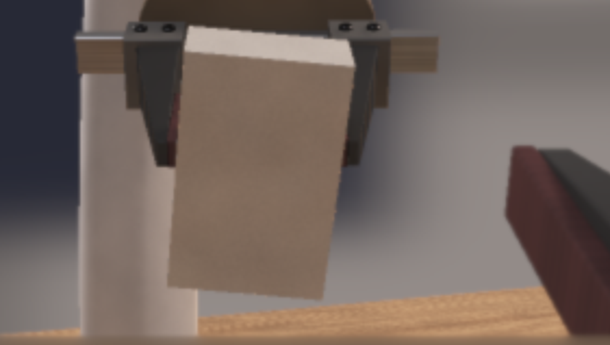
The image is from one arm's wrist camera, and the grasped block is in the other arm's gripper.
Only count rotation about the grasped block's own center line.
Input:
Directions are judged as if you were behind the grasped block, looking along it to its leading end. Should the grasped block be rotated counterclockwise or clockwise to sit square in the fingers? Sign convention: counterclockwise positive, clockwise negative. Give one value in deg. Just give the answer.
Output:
-6
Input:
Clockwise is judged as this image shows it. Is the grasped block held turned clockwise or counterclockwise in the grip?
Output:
clockwise
